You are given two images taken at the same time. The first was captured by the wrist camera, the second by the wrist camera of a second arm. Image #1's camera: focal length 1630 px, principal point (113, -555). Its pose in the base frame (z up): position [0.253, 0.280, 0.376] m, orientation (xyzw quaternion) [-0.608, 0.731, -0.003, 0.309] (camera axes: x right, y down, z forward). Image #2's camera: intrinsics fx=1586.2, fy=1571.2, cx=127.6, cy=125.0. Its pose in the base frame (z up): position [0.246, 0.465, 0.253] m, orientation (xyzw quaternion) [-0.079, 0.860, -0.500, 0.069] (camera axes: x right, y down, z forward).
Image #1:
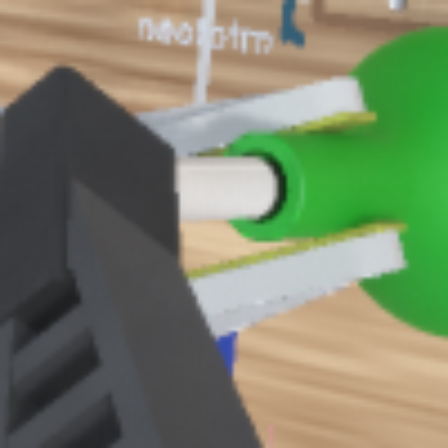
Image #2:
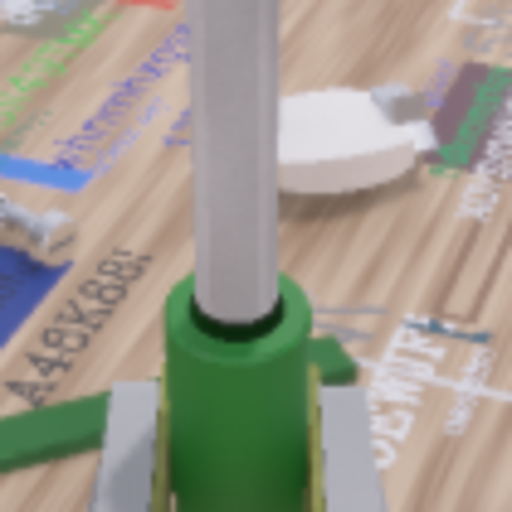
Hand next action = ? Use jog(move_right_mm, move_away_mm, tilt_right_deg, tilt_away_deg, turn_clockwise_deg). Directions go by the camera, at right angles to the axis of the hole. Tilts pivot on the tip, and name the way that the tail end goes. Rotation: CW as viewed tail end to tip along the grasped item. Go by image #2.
jog(0.0, 0.0, 0, 0, 0)
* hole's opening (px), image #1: (258, 186)
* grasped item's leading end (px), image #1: (251, 186)
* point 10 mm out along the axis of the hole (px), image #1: (215, 187)
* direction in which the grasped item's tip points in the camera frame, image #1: [0.56, 0.33, 0.76]
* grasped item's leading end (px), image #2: (236, 293)
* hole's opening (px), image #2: (236, 308)
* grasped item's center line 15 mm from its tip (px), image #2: (234, 149)
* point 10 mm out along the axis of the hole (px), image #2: (235, 215)
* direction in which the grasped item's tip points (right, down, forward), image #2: [0.05, 0.80, 0.60]
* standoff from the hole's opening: 2 mm
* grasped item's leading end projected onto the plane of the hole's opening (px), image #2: (236, 308)
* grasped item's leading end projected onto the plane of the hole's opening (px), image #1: (258, 186)
